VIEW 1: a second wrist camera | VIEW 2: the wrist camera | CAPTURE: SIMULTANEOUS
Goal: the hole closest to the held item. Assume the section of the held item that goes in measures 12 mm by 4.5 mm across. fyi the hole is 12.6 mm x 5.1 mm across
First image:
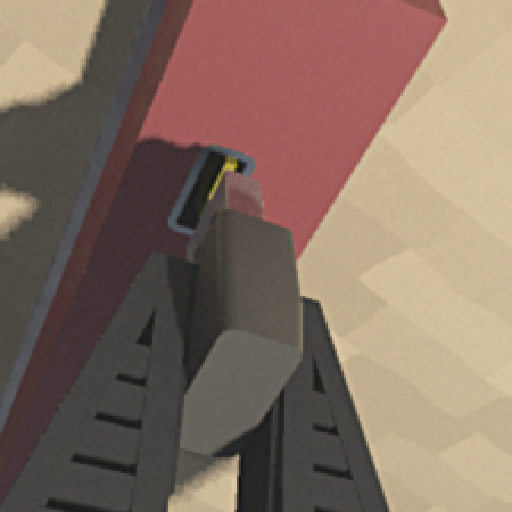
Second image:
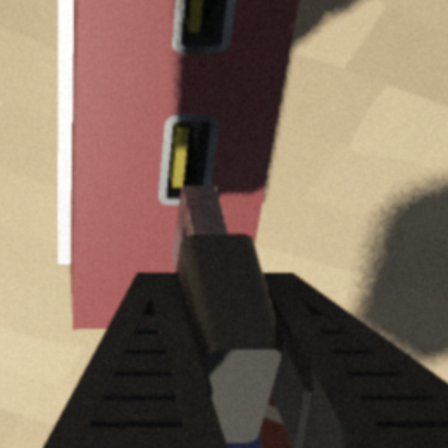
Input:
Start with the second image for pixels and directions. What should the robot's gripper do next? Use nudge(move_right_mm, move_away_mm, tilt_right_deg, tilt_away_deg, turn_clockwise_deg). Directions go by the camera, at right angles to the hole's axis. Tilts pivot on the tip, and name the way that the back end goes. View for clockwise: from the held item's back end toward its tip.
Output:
nudge(1.0, -3.6, 0, -4, -1)
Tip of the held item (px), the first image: x=222, y=214
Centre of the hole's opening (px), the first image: x=210, y=194
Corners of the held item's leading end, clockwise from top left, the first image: x=225, y=167, x=261, y=180, x=220, y=257, x=186, y=246
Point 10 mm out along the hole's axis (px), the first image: x=211, y=245
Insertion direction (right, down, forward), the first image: [-0.03, -0.70, 0.71]
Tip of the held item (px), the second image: x=193, y=220
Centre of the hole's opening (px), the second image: x=187, y=161
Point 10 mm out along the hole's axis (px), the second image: x=197, y=205
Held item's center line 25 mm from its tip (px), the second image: x=225, y=366
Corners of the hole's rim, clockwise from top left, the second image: x=172, y=121, x=211, y=121, x=201, y=198, x=165, y=199
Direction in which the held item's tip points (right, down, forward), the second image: [-0.02, -0.70, 0.71]
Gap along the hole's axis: 8.4 mm
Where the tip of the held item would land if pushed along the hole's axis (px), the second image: x=185, y=183
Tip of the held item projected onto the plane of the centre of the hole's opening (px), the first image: x=221, y=171
